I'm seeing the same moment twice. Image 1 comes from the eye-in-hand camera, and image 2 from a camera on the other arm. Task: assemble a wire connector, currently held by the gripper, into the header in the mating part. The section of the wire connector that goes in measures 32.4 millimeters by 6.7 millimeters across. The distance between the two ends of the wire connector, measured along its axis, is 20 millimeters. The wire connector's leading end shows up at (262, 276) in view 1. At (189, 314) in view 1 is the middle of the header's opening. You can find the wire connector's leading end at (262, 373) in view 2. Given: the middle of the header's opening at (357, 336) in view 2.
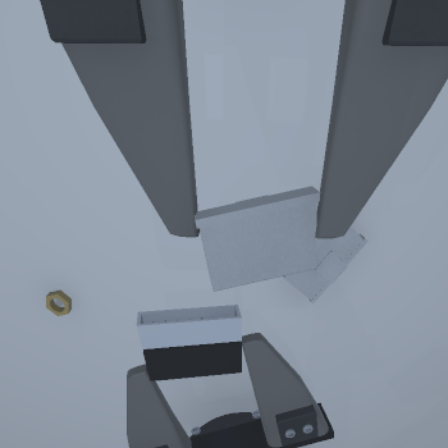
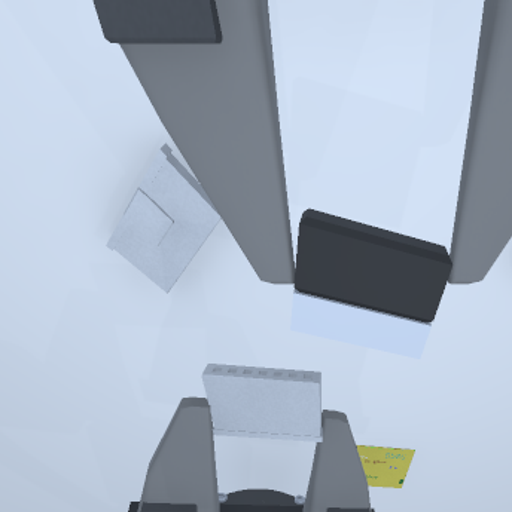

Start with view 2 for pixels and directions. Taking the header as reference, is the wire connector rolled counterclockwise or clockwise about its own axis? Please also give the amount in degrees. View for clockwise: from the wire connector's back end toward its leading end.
counterclockwise, 1°
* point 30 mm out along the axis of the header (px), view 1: (176, 214)
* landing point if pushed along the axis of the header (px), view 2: (264, 324)
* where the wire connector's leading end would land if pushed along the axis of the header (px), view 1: (260, 316)
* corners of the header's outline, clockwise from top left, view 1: (141, 313), (234, 306), (237, 316), (140, 323)
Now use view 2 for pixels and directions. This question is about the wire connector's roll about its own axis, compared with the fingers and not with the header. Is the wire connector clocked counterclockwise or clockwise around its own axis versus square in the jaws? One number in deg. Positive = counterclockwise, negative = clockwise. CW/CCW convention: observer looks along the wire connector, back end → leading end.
11
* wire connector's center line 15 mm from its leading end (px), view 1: (257, 222)
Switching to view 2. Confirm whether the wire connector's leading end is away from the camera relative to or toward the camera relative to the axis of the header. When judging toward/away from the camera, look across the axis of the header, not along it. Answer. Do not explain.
toward
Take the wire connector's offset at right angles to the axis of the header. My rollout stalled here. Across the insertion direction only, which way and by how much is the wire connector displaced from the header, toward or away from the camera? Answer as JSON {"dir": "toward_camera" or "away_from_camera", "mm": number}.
{"dir": "toward_camera", "mm": 4}
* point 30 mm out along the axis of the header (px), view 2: (337, 426)
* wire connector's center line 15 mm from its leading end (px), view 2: (268, 418)
